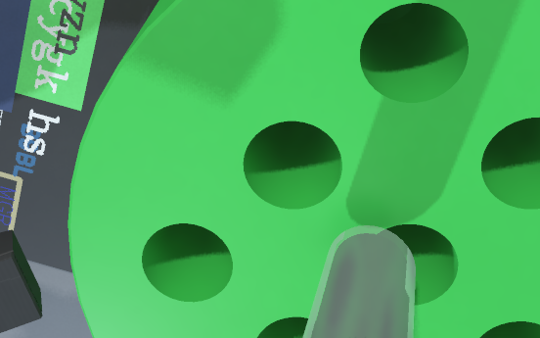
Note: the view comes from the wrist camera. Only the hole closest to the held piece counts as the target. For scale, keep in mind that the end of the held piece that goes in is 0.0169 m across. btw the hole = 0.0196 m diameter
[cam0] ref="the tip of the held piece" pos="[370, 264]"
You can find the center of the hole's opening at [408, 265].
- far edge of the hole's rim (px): [416, 305]
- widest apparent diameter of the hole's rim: 98 px
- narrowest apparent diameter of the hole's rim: 81 px
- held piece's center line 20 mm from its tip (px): [362, 316]
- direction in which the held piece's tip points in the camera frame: [0.30, -0.17, 0.94]
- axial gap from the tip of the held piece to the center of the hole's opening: 6.1 mm
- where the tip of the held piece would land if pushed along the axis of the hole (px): [367, 246]

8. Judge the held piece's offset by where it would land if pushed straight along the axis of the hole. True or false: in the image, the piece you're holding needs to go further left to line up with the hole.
False

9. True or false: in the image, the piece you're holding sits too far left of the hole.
True

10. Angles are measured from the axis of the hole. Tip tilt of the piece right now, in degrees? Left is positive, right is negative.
-8°

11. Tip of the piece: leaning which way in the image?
Right

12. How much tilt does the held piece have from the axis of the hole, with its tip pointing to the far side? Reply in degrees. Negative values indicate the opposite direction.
+11

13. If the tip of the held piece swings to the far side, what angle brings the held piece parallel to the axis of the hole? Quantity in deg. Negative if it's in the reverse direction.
-11

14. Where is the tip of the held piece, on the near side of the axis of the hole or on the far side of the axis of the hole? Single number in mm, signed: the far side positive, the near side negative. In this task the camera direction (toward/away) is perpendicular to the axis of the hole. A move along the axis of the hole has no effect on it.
-6.1

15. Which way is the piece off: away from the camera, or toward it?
toward
